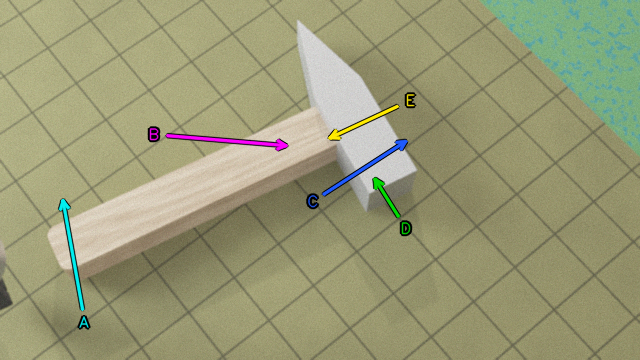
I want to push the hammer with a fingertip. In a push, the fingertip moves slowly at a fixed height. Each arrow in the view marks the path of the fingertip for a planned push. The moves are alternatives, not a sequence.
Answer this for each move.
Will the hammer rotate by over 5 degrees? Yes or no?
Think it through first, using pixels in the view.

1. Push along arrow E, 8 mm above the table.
Center of mass: [338, 131]
Path: [397, 106] to [330, 137]
Looking along the push, its line passes 1 mm right of the center of mass.
That leaves almost no lever to turn it.
Answer: No

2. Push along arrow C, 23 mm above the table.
Center of mass: [338, 131]
Path: [323, 194] to [405, 141]
Looking along the push, its line passes 30 mm right of the center of mass.
Pushing on the right turns it counterclockwise.
Answer: Yes

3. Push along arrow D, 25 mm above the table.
Center of mass: [338, 131]
Path: [398, 216] to [375, 179]
The line of the push goes through the center of mass.
That leaves almost no lever to turn it.
Answer: No
